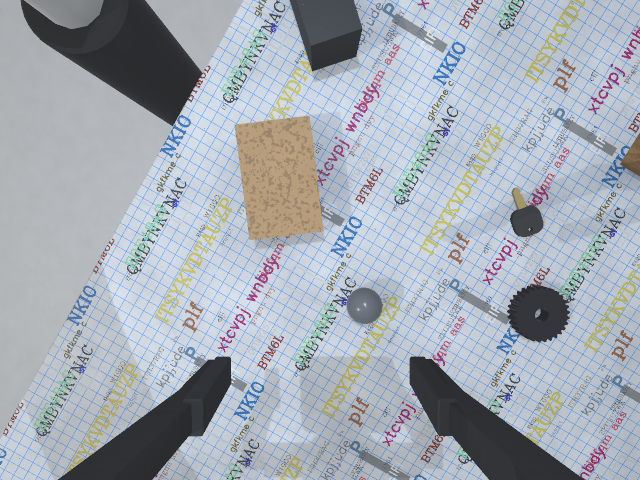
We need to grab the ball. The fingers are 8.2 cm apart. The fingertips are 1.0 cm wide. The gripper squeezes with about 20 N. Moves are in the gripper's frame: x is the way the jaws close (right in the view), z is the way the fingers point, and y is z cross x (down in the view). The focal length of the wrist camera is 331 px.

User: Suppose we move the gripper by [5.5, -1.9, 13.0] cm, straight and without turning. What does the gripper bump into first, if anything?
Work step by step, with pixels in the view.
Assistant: Path of the gripper's tip: [320, 370] to [385, 280]
Height above the table: 15.3 cm to 2.3 cm
Nothing is in the way.
Answer: Nothing
